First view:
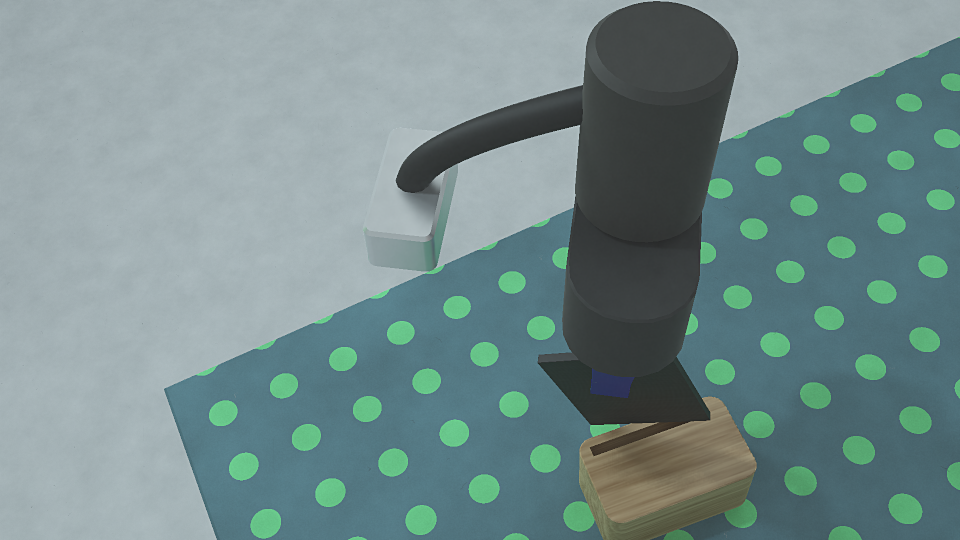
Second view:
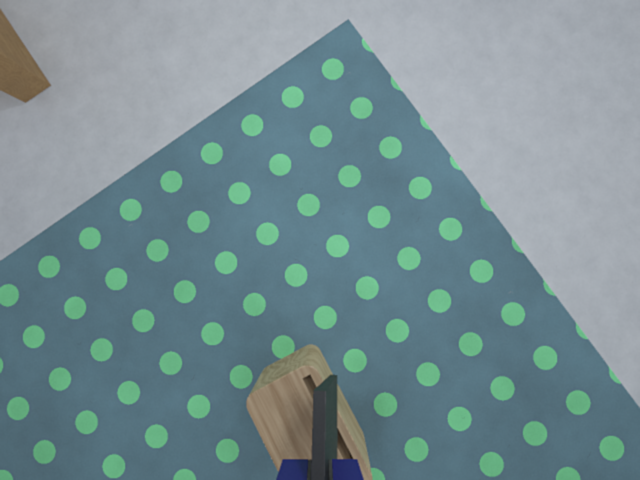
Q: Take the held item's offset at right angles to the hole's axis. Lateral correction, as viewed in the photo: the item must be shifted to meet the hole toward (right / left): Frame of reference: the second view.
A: Left
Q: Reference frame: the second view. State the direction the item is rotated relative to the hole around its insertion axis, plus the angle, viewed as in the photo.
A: clockwise, 28.0°
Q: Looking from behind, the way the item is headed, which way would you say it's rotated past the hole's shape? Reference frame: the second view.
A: Clockwise.
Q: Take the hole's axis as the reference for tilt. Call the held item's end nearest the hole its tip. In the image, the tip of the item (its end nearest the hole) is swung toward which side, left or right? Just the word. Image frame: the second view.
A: right
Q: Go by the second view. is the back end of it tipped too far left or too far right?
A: left
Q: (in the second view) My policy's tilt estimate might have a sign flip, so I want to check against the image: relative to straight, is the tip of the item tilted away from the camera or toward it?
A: The tip is tilted away from the camera.
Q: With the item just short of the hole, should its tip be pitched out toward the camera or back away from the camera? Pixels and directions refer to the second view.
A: Out toward the camera
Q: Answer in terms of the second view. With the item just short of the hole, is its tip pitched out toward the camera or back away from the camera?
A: Back away from the camera
